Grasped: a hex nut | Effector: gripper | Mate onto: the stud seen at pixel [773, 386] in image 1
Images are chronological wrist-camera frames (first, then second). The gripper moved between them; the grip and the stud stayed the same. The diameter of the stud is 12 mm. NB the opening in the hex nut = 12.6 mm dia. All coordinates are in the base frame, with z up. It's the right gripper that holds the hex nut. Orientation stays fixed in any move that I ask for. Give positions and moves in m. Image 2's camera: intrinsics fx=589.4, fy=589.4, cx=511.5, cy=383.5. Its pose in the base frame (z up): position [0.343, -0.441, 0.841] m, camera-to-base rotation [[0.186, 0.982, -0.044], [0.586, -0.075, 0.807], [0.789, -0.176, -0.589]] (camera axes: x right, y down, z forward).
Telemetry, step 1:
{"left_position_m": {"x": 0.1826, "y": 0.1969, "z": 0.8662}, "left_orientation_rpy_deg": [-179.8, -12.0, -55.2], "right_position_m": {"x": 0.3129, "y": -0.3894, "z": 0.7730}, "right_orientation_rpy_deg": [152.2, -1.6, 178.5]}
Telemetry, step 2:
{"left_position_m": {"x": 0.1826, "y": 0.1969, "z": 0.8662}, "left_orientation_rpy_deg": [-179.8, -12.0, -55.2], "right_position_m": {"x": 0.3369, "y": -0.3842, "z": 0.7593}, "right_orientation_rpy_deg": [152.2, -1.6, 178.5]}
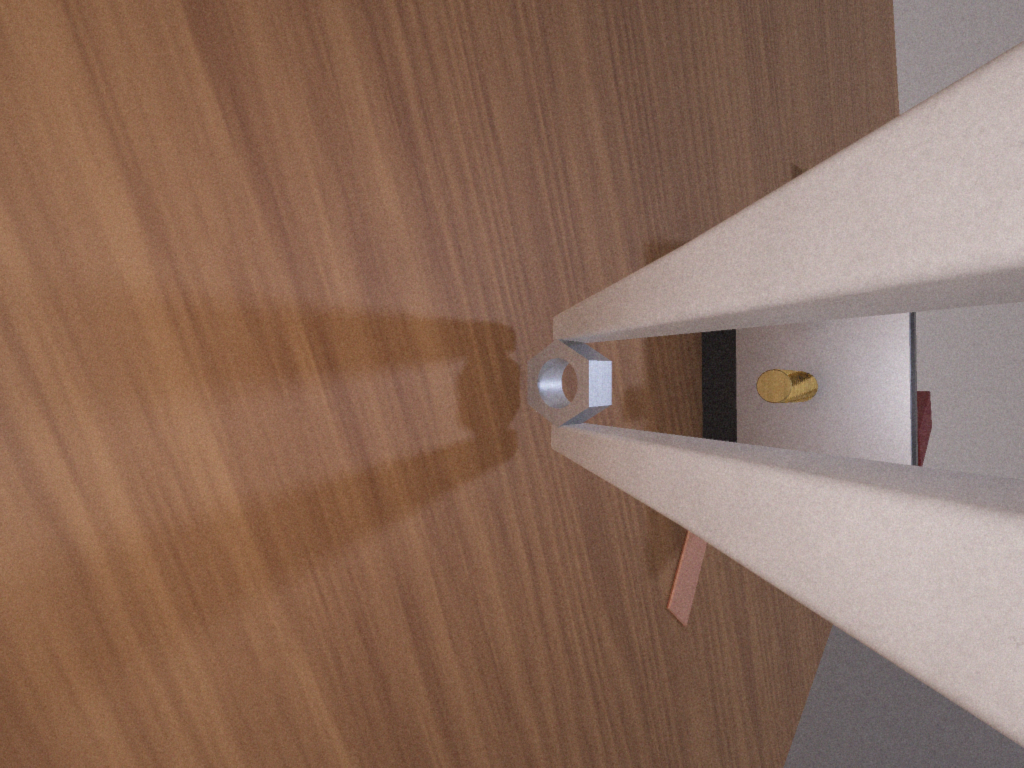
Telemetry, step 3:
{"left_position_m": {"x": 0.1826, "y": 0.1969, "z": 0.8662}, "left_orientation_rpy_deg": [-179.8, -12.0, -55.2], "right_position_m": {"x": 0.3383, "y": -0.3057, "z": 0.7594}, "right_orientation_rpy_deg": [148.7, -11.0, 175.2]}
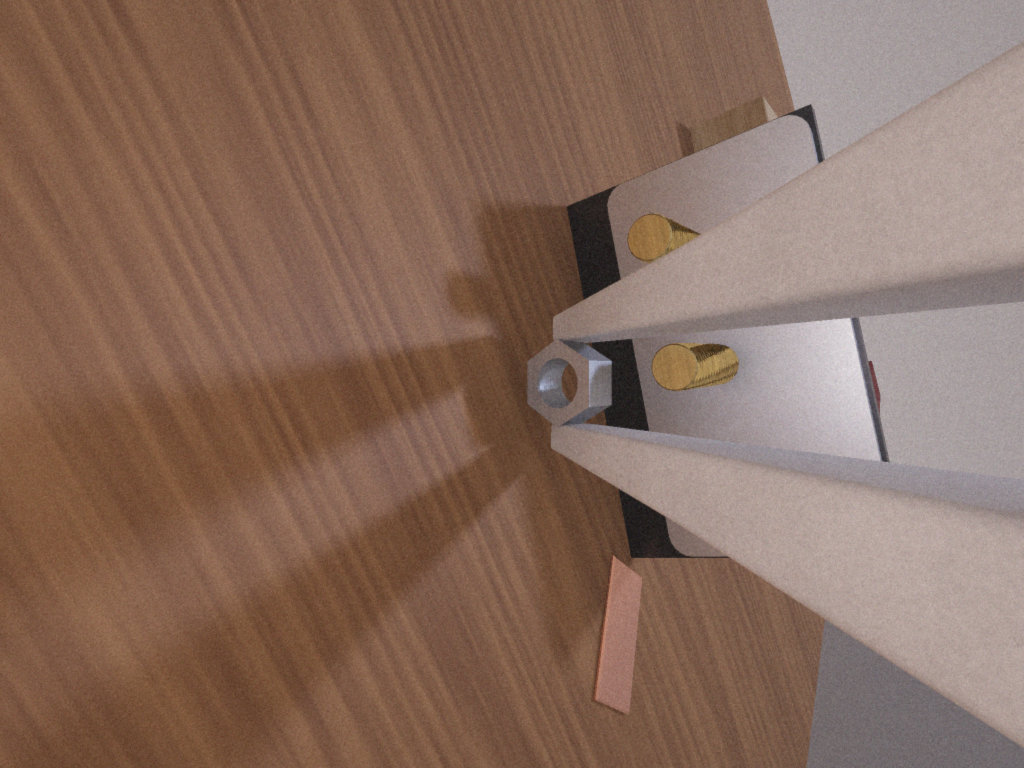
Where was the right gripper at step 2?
{"x": 0.3369, "y": -0.3842, "z": 0.7593}
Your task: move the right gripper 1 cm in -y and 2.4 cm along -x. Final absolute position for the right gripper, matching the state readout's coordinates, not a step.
{"x": 0.3143, "y": -0.3157, "z": 0.7594}
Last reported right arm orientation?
[148.7, -11.0, 175.2]
